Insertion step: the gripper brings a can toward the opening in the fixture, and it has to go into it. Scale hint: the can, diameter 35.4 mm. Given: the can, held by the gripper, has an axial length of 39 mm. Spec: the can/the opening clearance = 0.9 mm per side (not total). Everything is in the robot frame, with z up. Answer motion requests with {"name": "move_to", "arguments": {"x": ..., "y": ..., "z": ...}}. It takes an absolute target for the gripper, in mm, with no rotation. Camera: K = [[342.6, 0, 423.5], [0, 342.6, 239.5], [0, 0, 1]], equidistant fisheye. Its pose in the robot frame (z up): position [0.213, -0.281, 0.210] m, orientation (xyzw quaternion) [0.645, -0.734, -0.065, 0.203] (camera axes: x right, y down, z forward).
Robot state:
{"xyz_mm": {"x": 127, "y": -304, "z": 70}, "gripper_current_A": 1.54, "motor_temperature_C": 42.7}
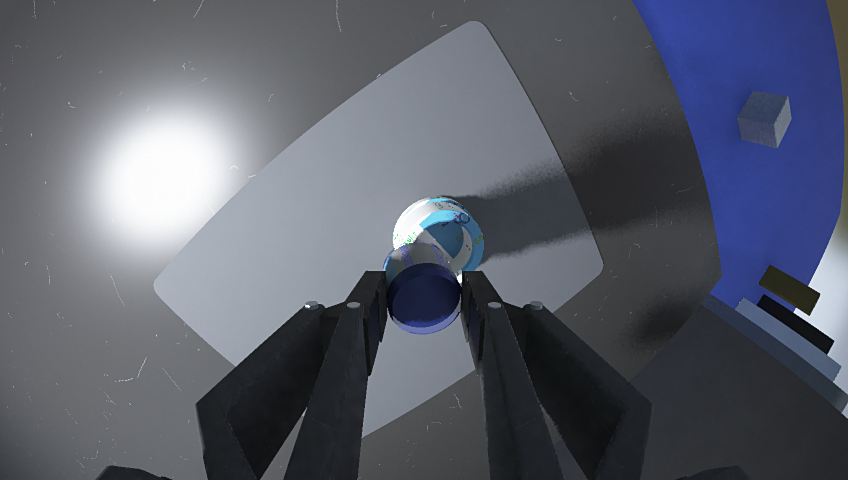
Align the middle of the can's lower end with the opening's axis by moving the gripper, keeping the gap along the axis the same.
{"name": "move_to", "arguments": {"x": 125, "y": -326, "z": 70}}

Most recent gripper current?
1.54 A
